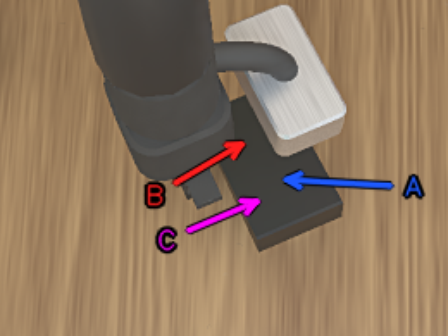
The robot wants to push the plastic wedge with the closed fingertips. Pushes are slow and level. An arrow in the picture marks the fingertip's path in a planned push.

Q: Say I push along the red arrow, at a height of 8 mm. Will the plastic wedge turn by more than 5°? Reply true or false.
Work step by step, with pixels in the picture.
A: The push goes from (175, 182) to (241, 143).
In the picture, it goes mostly right.
The center of mass is at (276, 179).
The push's line passes above the center of mass.
Pushing right, above the center of mass, turns it clockwise.
Answer: true
